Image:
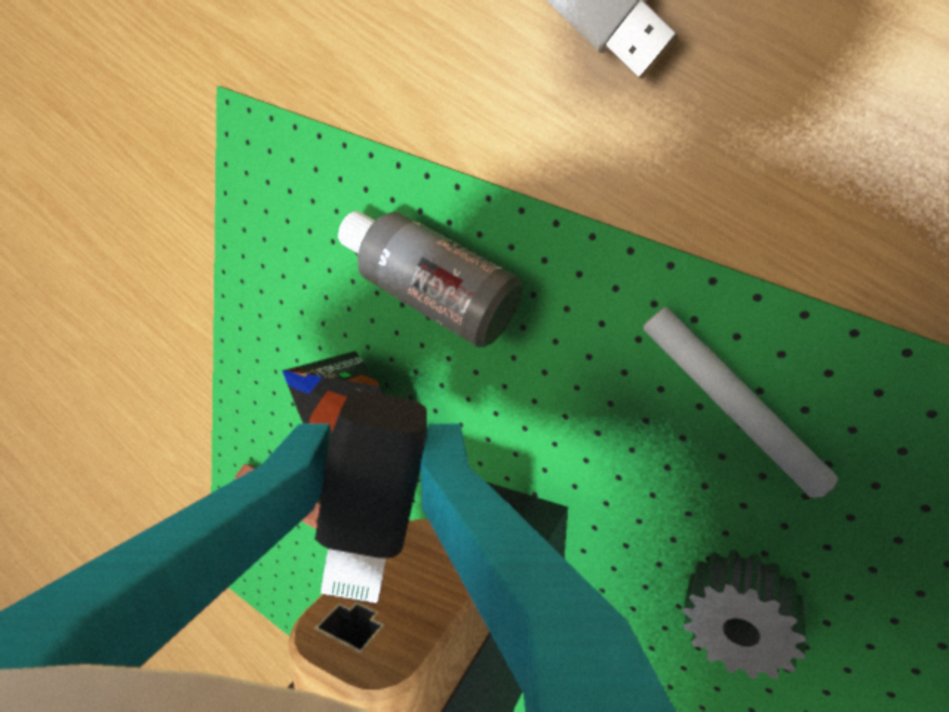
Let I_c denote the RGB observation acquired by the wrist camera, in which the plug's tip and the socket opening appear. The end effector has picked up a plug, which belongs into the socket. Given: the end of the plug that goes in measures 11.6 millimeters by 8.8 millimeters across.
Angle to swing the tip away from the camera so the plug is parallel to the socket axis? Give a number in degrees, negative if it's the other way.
-4
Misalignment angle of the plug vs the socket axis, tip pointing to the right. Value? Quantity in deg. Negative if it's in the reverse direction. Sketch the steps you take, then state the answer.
Tip at (352, 586)
30 mm back along its center line: (374, 469)
If it were straight, that would be at (339, 465)
The difference has a component of 33.7 px to the right
At about 5.3 px/mm, that's 33.7 / 5.3 = 6.4 mm
Its back end leans asin(6.4 / 30) = 12° that way, so its tip points to the left
Answer: -12
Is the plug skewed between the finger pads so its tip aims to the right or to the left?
Left
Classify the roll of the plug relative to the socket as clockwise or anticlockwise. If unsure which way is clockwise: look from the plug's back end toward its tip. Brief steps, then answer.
Across its tip, its midline runs from (325, 581) to (379, 591)
Matched to the socket, that would run from (331, 572) to (373, 600)
So it's rolled about 28° anticlockwise
Answer: Anticlockwise
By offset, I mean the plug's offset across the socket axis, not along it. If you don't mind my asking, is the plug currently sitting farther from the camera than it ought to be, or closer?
closer
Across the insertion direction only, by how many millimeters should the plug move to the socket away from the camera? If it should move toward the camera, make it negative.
+1.6 mm
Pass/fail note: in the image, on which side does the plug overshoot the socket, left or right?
Right
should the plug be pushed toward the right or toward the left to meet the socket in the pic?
toward the left
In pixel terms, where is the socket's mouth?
(349, 626)
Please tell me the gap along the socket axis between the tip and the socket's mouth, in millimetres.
12.6
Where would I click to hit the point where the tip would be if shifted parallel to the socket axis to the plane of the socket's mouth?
(356, 630)
